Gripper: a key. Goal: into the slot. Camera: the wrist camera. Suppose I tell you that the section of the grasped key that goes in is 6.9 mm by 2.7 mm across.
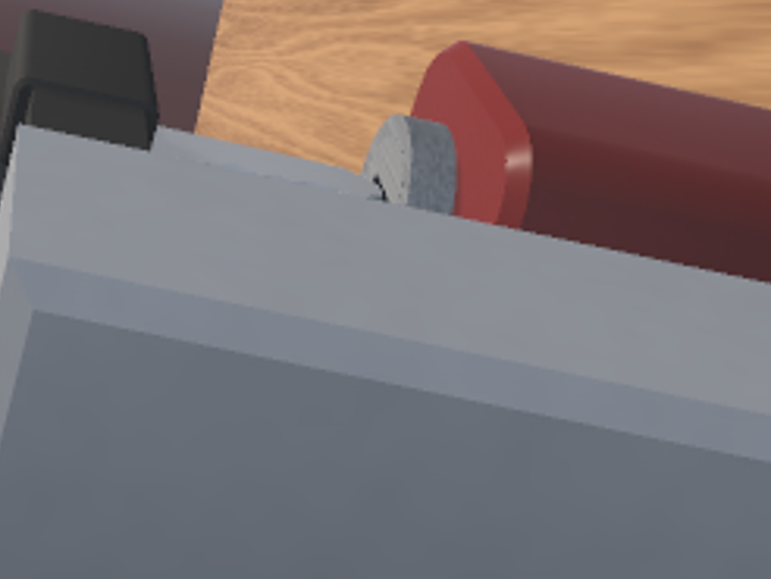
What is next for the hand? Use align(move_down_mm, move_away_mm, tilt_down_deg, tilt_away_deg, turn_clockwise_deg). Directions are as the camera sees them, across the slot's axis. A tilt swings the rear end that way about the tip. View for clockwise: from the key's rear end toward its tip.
align(-0.1, -0.1, 0, 0, 0)
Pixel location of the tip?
(376, 202)
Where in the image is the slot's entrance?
(378, 202)
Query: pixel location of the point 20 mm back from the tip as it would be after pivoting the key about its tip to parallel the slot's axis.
(169, 157)
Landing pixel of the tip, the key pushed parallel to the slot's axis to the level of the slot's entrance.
(378, 203)
